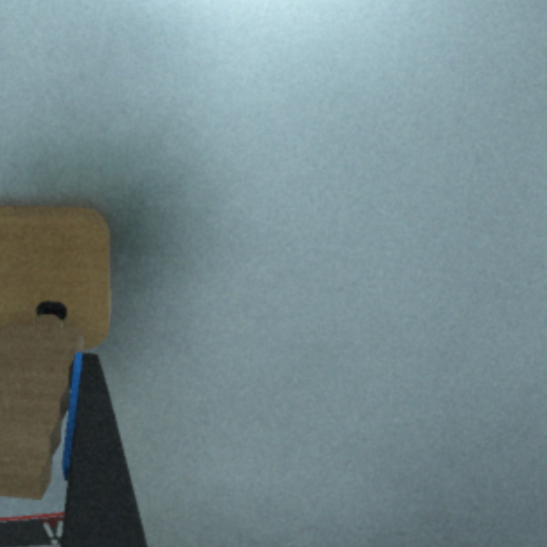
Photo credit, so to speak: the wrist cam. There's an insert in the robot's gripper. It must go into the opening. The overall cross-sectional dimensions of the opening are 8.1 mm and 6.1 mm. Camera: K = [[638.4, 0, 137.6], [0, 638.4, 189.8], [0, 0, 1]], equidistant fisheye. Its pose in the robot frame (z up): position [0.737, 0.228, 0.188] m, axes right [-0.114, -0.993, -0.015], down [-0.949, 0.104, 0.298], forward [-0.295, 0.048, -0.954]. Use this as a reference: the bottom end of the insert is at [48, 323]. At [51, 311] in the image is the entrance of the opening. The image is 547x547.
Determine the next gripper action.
Swing the insert's rear end 2° right, pivoting on its tip. Shift the insert 0.0014 m toward the camera. Then slide it straight in.
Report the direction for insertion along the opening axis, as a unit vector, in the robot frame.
[0.00, 0.00, -1.00]
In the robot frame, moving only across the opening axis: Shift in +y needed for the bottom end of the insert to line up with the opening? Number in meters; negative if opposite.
-0.0005
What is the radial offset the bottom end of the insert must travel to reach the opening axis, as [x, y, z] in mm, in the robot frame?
[1.4, -0.5, 0.0]
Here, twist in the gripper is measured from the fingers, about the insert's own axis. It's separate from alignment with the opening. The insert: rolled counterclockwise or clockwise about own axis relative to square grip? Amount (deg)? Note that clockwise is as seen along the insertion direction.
0°
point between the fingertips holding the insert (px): [31, 358]
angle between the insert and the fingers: 14°
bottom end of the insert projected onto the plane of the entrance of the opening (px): [50, 316]
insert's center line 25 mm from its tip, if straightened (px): [33, 375]
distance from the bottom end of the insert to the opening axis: 0.0014 m
